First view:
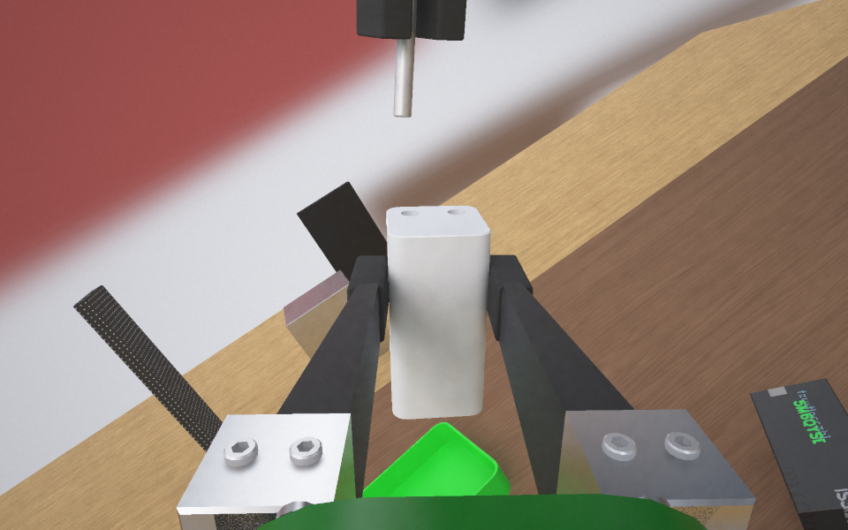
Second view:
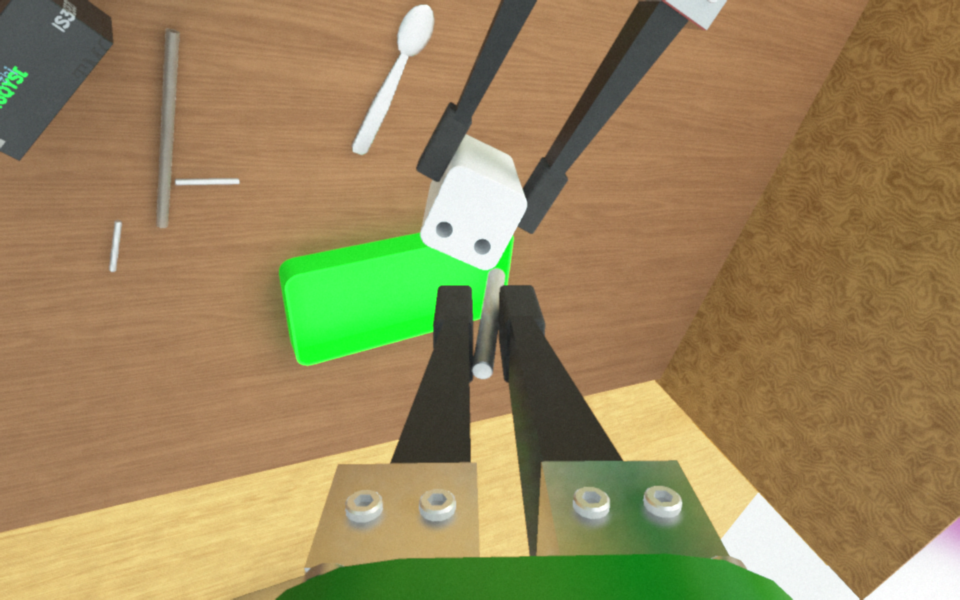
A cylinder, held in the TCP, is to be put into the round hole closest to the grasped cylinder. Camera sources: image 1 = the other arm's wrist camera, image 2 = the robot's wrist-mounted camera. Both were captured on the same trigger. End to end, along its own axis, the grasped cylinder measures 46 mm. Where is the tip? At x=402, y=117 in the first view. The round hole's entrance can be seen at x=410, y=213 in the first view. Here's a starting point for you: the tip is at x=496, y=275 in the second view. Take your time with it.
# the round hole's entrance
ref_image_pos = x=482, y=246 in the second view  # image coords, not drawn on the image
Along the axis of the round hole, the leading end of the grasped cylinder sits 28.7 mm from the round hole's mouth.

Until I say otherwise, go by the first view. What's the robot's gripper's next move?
Tilt the cylinder's back end 4° left and 8° to the near side, pivoting on its tip. Move the cylinder 2.1 mm right and 3.3 mm to the far side. Then push it straight in.
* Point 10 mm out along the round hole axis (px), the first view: x=410, y=180
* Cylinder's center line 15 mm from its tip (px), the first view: x=404, y=59
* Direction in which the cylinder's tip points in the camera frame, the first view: [-0.06, 0.97, 0.23]
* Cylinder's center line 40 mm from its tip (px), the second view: x=484, y=356
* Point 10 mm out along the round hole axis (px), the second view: x=483, y=257
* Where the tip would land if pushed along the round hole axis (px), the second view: x=492, y=241
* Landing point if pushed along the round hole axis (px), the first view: x=403, y=216
